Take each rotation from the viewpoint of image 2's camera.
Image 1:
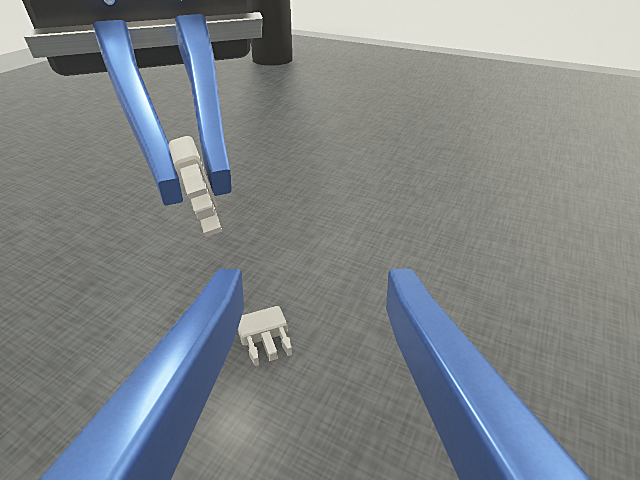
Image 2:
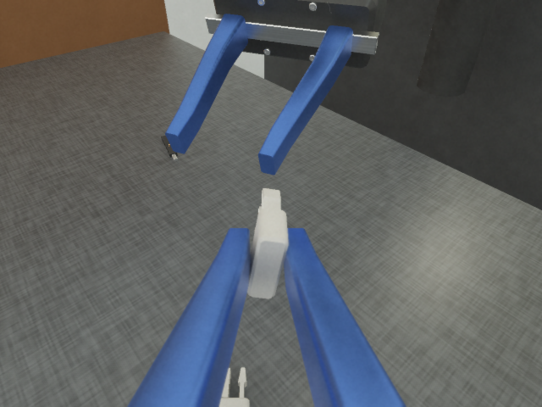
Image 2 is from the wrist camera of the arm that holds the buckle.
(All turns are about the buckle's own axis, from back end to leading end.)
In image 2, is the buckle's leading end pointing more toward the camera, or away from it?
Away

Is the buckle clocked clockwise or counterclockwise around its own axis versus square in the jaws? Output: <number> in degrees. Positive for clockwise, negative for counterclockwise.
10

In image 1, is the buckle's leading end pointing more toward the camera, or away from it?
Toward
